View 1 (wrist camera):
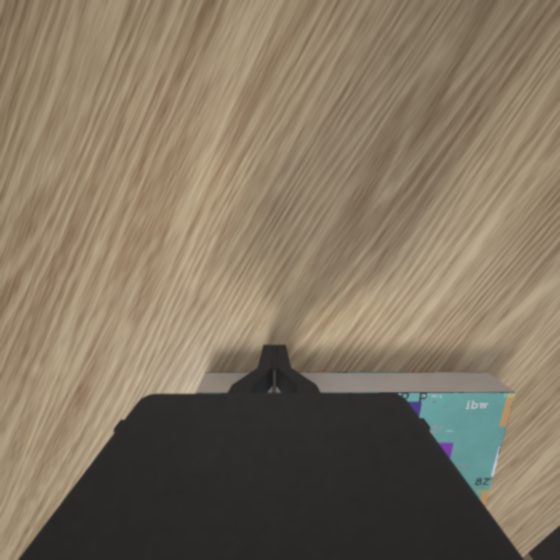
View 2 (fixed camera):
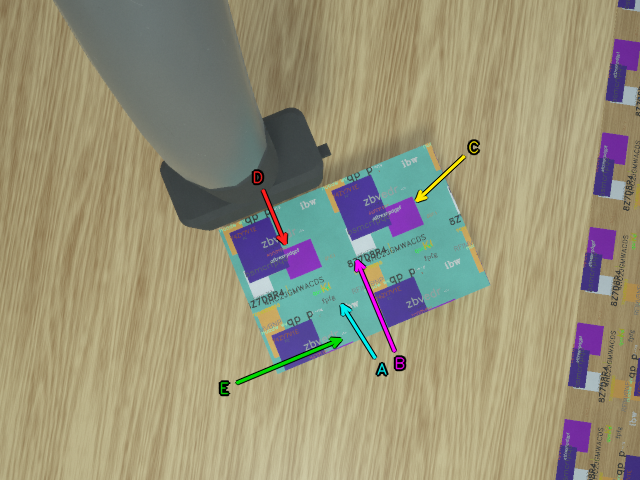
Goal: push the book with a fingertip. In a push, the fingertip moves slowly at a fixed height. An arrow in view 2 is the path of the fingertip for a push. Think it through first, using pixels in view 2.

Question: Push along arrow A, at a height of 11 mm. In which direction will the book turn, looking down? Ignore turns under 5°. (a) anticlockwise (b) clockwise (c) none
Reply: Center of mass: (353, 257)
Path: (374, 357) to (342, 305)
Looking along the push, its line passes 32 mm left of the center of mass.
Pushing on the left turns it clockwise.
Answer: b
